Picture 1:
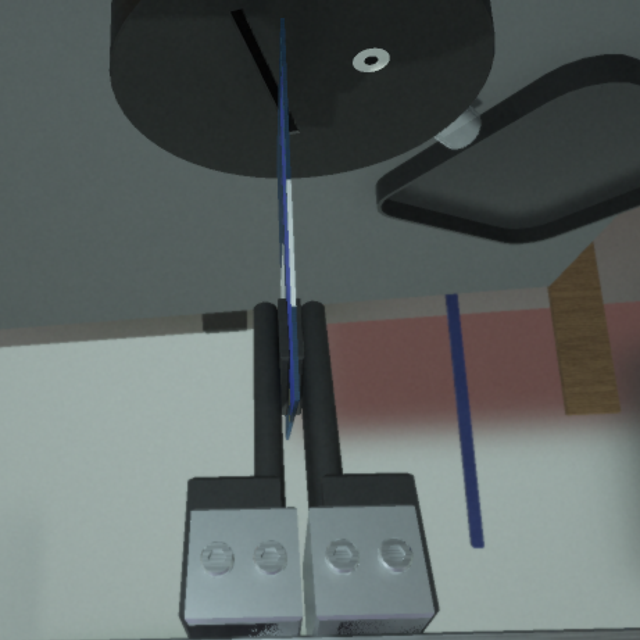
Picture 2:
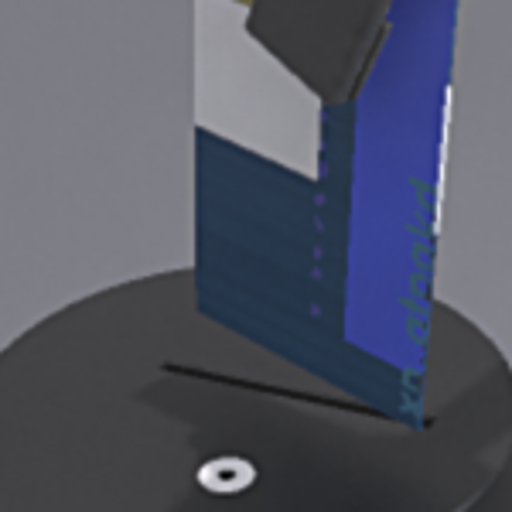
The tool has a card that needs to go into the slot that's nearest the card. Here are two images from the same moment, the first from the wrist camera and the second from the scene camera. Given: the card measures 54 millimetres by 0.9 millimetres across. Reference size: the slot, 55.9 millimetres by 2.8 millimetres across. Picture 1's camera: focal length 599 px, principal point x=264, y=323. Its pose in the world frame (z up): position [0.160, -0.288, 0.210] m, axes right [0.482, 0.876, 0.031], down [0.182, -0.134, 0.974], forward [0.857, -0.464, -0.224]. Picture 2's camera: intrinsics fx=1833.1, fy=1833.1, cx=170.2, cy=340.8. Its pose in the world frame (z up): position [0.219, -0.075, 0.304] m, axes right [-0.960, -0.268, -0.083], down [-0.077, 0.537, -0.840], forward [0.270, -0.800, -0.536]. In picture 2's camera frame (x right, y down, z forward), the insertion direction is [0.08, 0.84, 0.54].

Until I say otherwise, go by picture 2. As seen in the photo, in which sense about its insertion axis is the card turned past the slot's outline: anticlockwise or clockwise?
clockwise

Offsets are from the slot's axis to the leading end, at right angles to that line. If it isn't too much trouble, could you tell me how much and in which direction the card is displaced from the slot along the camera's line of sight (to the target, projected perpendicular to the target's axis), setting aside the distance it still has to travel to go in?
6 mm toward the camera

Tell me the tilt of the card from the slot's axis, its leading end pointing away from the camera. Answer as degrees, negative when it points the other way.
3

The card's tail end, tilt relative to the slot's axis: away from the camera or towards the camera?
Towards

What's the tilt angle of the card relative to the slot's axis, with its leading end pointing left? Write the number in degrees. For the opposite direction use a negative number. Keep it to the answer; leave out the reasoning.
4

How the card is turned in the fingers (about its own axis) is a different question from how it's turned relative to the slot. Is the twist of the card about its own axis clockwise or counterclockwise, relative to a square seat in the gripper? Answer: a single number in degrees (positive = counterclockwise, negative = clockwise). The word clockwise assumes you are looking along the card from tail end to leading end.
0
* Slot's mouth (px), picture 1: x=269, y=82
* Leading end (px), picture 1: x=279, y=98
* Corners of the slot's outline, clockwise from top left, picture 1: x=230, y=13, x=241, y=10, x=298, y=132, x=289, y=133
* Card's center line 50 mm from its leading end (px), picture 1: x=286, y=273
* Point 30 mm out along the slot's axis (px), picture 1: x=273, y=181
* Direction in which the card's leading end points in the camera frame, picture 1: [-0.02, -0.95, 0.31]
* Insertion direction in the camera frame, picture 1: [-0.03, -0.97, 0.22]
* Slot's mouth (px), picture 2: x=291, y=392
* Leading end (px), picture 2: x=303, y=368
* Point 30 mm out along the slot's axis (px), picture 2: x=283, y=255
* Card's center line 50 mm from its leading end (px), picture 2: x=312, y=130
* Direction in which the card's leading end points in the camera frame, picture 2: [0.01, 0.81, 0.59]
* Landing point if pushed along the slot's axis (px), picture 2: x=305, y=408
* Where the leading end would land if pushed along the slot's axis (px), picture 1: x=278, y=69
